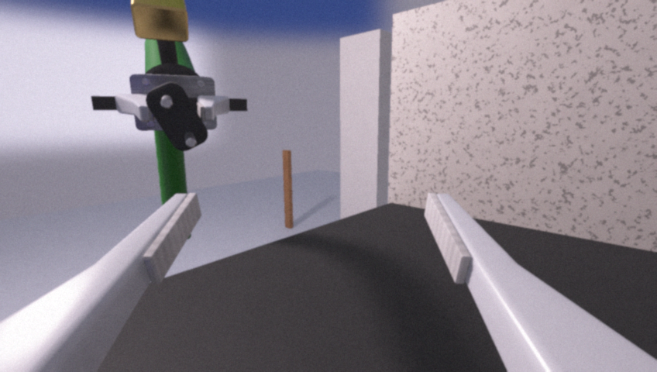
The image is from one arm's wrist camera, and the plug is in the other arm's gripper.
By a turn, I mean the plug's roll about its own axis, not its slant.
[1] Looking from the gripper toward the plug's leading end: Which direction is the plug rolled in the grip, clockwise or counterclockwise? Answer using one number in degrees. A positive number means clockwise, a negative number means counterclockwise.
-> 26

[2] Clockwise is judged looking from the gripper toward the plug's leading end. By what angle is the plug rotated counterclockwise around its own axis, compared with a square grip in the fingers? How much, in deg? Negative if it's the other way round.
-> -26
